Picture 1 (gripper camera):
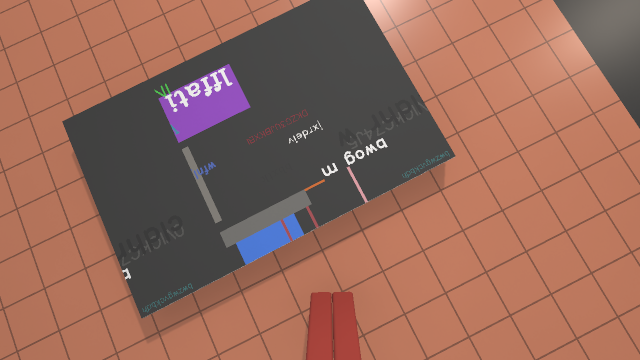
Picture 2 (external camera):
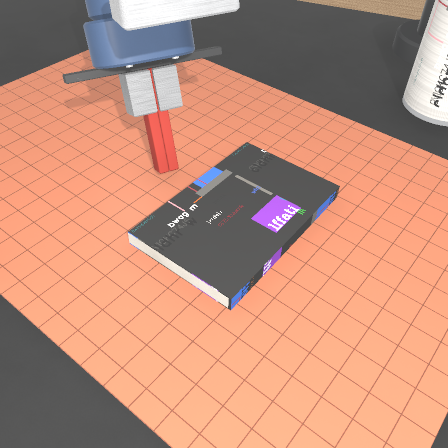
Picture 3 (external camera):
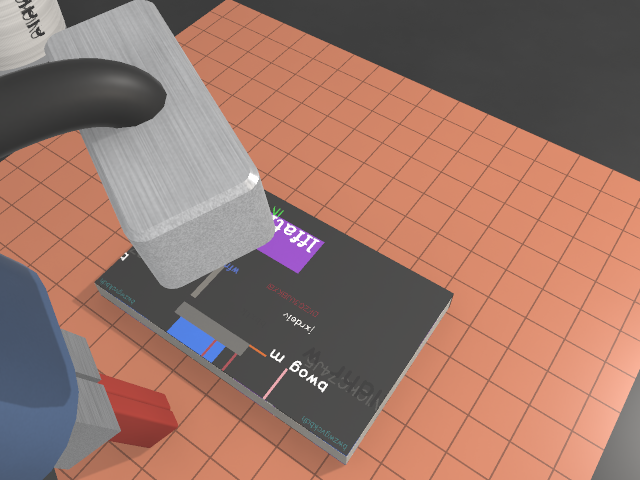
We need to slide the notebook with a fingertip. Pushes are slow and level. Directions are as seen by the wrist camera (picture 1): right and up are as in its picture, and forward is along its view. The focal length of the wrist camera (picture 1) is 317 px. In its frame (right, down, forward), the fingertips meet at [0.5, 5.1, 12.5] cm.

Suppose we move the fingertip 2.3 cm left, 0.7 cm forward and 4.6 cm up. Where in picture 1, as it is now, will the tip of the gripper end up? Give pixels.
[276, 189]

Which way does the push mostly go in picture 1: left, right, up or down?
up

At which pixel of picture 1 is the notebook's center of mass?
[256, 141]

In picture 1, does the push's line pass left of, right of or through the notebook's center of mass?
Through it

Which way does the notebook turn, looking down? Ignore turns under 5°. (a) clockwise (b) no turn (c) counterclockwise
b

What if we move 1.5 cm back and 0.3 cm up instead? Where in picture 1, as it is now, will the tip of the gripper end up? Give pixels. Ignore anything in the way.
[333, 316]
